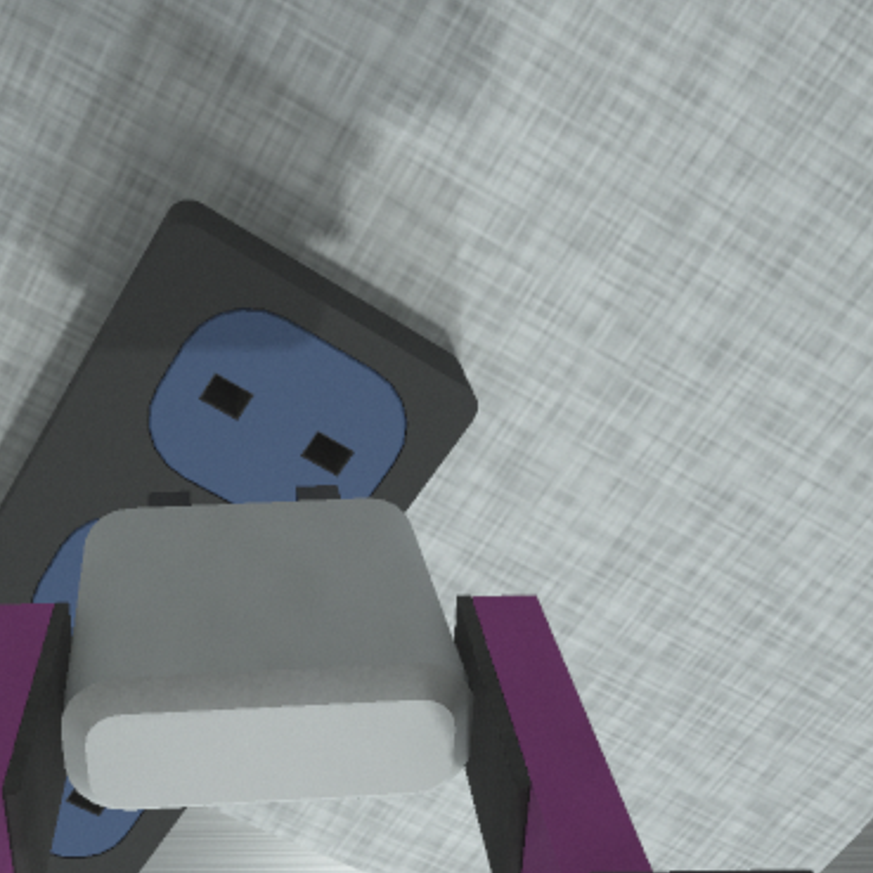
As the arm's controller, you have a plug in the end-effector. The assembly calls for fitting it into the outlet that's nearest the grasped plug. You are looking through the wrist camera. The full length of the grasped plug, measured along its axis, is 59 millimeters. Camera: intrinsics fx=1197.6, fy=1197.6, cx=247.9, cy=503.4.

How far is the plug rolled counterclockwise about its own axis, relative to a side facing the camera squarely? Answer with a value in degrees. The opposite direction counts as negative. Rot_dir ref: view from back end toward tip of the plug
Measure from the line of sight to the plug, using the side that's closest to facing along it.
-4.4
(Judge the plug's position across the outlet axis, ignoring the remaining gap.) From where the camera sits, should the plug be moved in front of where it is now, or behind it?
behind
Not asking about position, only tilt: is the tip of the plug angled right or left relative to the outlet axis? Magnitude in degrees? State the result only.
Left, 3.2°
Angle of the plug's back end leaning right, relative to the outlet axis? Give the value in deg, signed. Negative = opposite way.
+3.2
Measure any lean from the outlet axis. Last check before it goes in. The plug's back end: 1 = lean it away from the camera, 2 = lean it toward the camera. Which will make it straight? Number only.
2
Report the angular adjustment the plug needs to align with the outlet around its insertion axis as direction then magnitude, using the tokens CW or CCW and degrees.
CW 32.3
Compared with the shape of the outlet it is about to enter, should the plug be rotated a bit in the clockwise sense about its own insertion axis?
Yes
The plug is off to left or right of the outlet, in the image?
Left
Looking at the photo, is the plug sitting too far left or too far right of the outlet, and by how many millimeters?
Too far left, 6 mm
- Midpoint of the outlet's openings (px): (277, 425)
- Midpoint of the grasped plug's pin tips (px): (243, 499)
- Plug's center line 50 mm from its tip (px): (265, 702)
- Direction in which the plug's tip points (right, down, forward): [-0.06, -0.47, 0.88]
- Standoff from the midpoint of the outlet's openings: 43 mm
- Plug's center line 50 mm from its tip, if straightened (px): (240, 692)
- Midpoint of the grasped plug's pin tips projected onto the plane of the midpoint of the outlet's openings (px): (244, 396)
